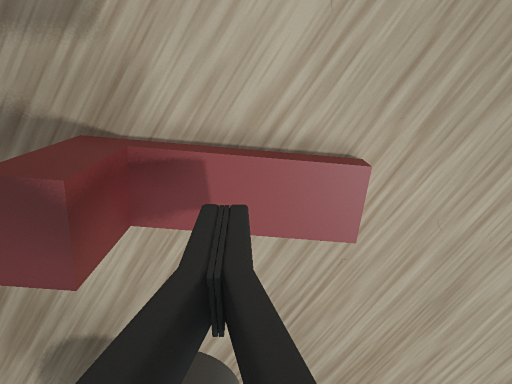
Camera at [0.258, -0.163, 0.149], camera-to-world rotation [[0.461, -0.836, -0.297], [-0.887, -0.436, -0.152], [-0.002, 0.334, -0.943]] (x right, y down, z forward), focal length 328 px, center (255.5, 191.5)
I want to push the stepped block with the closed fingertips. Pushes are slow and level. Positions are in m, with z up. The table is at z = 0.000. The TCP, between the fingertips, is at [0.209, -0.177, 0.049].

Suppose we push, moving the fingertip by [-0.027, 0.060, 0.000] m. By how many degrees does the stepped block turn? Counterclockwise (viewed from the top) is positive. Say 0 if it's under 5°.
0

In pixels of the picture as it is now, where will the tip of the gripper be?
[29, 221]

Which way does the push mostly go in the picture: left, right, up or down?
left

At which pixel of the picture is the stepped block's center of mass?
[165, 195]

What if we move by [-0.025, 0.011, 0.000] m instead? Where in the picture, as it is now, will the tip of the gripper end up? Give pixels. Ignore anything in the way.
[167, 276]

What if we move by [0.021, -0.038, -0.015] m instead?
[345, 211]

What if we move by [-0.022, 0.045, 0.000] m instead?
[77, 230]

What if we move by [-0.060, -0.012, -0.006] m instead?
[190, 354]
